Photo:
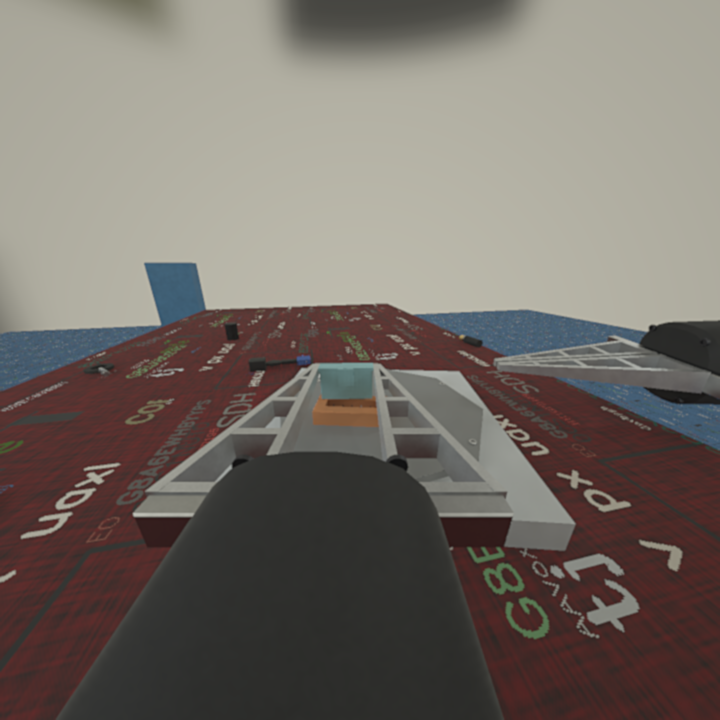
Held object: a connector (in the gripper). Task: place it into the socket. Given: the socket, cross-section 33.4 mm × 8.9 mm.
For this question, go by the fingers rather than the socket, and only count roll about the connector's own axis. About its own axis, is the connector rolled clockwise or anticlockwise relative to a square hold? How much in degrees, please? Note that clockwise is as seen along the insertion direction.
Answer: Clockwise, 1°
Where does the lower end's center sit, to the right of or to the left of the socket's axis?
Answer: Left
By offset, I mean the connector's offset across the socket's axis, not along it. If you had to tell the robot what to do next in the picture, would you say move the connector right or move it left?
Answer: I'd say move it right.
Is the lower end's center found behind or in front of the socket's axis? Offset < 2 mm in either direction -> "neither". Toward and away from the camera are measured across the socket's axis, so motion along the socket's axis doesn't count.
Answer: Behind
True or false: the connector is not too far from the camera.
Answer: False
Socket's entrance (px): [351, 403]
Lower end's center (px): [347, 396]
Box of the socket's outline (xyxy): [325, 399, 377, 407]
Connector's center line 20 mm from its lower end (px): [346, 367]
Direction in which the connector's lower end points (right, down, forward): [0.02, 0.94, 0.33]
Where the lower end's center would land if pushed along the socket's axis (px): [347, 399]
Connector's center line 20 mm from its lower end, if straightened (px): [346, 368]
